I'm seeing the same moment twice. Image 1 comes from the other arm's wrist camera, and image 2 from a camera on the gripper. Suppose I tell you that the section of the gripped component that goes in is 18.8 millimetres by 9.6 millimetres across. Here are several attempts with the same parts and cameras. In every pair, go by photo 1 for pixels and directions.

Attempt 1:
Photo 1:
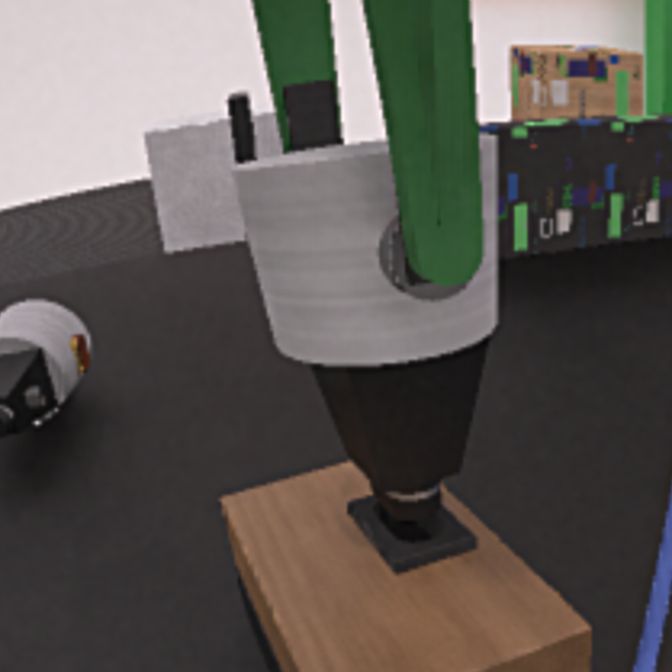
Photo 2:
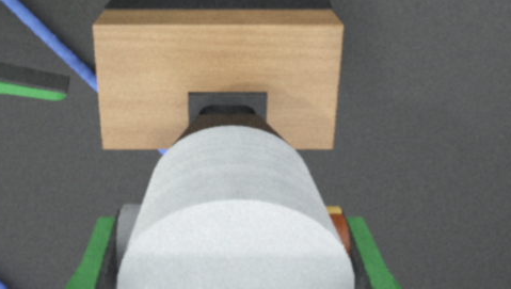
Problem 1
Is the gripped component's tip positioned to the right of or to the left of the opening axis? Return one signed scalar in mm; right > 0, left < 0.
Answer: 0
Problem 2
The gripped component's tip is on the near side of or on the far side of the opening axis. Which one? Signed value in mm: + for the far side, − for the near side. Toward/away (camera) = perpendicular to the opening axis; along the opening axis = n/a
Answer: 0
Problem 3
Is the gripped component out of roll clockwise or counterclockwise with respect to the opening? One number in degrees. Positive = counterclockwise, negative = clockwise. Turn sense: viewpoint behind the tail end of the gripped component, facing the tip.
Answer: 0
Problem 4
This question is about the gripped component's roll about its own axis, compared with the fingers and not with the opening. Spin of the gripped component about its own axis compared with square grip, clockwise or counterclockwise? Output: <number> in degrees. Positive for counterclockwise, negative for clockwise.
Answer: 0
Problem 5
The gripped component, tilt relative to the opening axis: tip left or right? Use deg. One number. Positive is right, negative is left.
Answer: 0
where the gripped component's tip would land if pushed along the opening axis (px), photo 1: x=407, y=517

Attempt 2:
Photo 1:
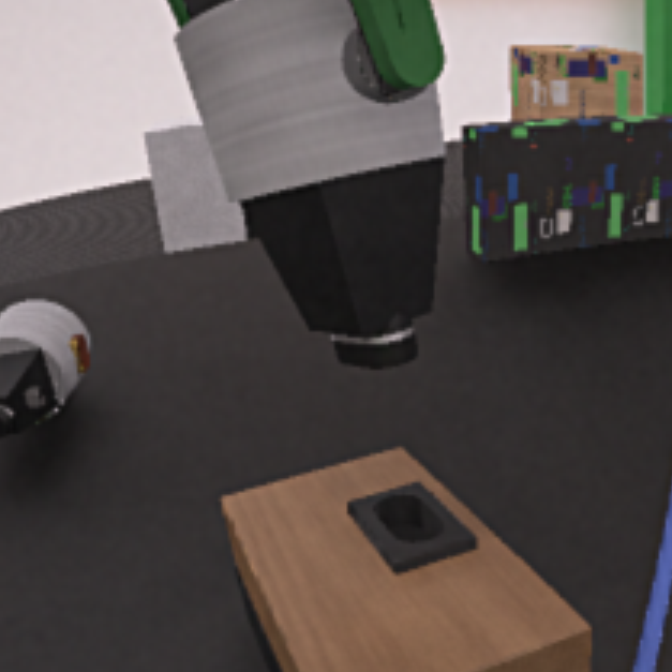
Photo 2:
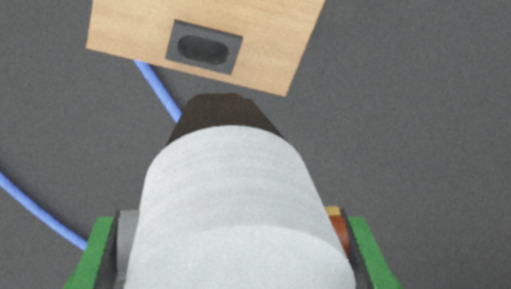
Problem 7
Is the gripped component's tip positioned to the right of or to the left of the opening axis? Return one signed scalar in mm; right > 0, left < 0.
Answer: -2
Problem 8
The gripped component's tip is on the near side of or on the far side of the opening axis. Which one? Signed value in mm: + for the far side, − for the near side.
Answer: +6
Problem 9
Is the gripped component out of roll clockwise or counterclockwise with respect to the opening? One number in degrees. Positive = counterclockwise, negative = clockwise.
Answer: +14
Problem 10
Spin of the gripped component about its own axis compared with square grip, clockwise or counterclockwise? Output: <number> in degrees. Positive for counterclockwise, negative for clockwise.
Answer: -1
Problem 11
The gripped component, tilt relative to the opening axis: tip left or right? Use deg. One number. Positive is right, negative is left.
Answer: +5
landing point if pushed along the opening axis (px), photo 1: x=395, y=502

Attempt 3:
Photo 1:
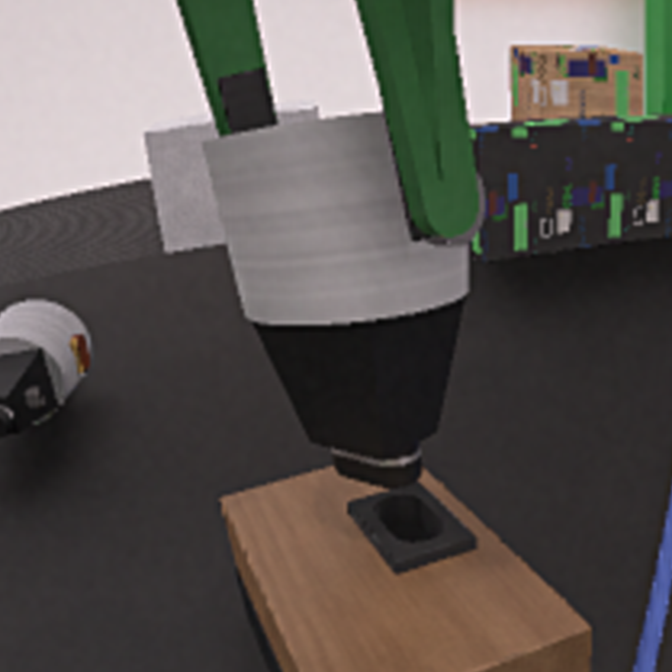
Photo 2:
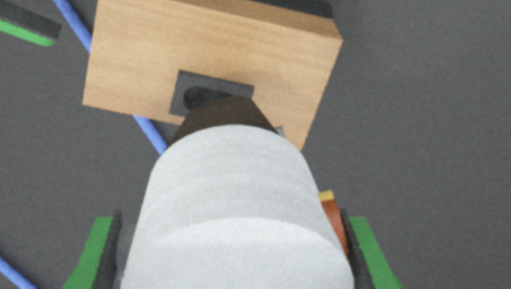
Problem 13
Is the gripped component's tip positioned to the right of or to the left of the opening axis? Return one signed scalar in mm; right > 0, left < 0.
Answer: -4
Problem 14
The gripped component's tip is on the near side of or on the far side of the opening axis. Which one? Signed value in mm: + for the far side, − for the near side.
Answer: +3
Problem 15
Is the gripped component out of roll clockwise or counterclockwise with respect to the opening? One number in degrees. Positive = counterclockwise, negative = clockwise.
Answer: +26
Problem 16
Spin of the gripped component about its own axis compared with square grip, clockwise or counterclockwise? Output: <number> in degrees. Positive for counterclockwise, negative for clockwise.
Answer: +13
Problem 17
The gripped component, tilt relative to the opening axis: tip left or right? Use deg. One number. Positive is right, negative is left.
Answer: 0
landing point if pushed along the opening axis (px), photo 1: x=383, y=513

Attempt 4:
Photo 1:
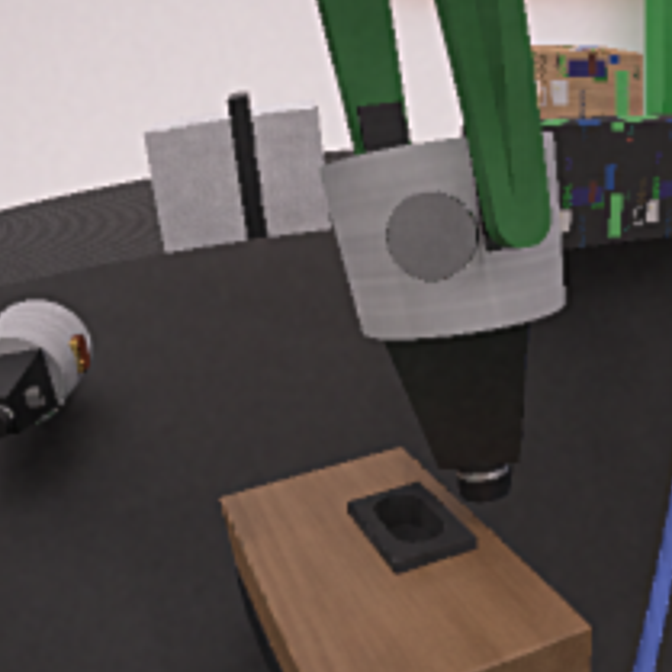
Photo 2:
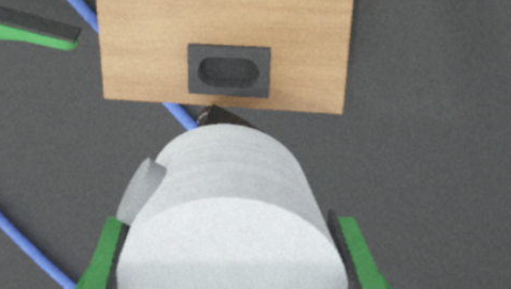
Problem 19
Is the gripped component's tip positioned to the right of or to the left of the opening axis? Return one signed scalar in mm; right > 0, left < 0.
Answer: +15
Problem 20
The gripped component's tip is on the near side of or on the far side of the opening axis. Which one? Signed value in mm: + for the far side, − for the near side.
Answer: +6
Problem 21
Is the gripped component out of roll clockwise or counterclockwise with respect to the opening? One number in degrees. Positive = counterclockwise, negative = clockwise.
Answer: -32
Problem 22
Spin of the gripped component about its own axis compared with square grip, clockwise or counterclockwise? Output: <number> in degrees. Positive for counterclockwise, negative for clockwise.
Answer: -32
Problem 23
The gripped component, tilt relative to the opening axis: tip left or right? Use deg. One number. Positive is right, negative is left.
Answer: +3
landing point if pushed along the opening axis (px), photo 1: x=487, y=493

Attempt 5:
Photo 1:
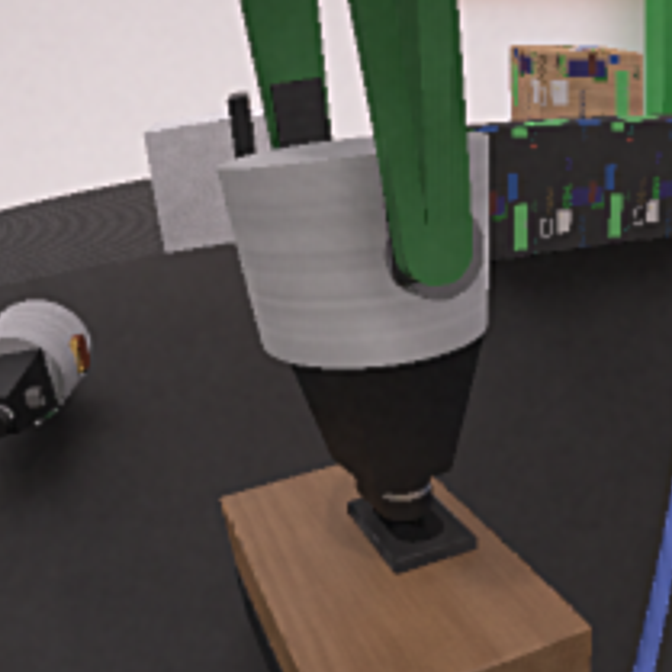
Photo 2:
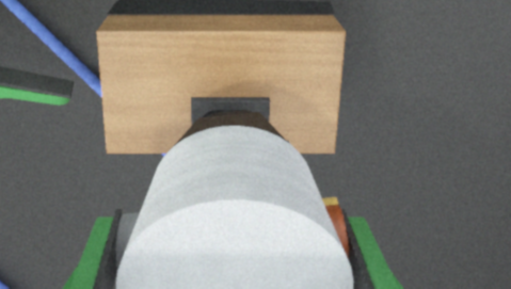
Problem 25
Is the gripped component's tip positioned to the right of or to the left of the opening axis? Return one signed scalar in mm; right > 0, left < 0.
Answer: -2
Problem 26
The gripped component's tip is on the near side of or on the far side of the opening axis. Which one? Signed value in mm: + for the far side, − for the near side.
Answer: -1
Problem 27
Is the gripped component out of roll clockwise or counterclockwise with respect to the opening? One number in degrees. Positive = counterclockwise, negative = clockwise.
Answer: +7
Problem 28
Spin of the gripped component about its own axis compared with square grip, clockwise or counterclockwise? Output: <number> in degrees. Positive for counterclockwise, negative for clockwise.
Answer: +7
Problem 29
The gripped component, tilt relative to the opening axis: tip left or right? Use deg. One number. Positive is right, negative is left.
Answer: 0
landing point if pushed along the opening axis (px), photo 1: x=396, y=519
